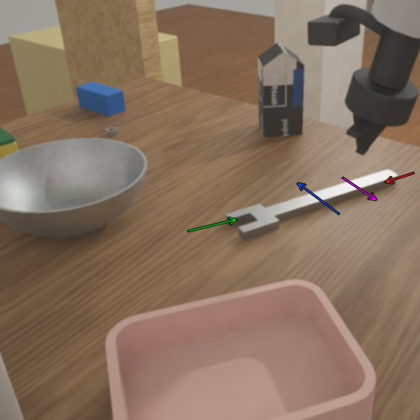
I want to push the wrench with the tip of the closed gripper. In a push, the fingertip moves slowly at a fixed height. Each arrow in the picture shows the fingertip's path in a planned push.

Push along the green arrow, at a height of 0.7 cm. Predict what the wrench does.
It slides along with almost no turn.
